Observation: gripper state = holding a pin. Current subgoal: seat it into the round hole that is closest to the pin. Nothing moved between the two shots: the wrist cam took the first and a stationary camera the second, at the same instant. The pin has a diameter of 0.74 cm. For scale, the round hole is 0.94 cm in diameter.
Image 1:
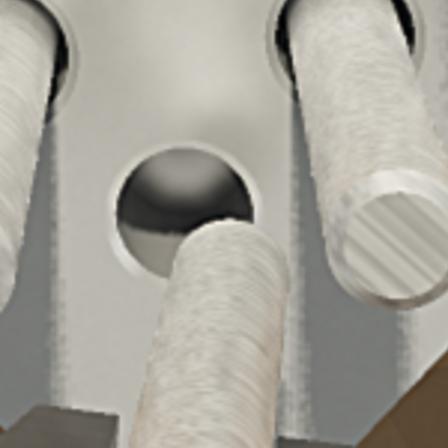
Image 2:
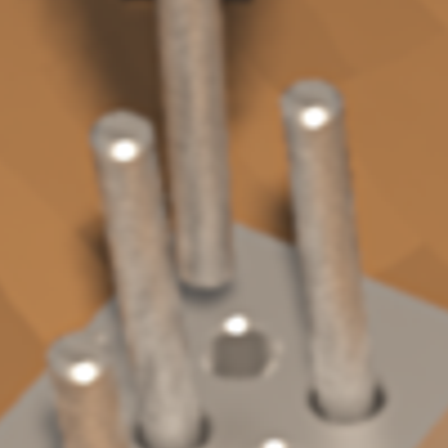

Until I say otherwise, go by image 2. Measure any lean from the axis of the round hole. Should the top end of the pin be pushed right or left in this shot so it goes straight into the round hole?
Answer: Left.
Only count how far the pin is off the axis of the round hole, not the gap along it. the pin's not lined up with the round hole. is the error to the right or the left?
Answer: to the left
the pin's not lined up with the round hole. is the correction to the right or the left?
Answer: to the right
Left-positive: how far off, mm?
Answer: 2.9 mm
